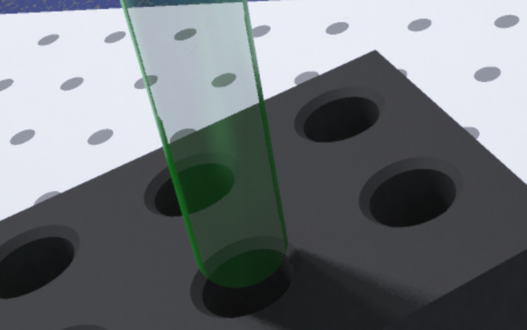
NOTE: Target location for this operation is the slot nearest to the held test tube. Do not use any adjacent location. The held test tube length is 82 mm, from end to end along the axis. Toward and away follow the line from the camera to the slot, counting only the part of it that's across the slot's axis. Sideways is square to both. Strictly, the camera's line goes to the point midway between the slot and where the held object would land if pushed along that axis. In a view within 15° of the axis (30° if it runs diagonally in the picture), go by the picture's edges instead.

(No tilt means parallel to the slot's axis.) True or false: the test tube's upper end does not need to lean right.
true
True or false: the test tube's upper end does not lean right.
false
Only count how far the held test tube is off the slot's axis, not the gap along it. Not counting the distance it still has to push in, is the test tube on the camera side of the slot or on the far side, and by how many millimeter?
On the camera side, 0.6 mm.
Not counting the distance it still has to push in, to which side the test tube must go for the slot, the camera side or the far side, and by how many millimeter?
To the far side, 0.6 mm.
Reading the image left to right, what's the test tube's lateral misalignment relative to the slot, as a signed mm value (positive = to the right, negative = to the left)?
+0.9 mm
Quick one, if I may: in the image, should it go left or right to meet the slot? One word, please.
left
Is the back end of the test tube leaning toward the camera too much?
Yes
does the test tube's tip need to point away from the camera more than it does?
no
